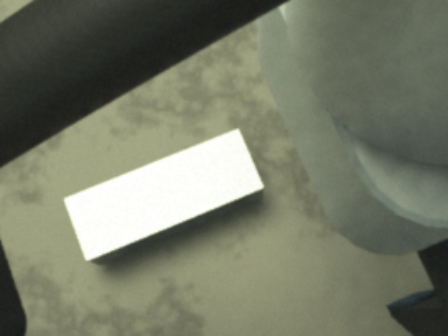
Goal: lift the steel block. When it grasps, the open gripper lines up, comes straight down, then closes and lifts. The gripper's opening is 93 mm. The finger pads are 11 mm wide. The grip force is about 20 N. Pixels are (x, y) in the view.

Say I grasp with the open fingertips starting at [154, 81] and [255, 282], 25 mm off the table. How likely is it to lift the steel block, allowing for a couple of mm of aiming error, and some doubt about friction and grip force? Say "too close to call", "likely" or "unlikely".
too close to call
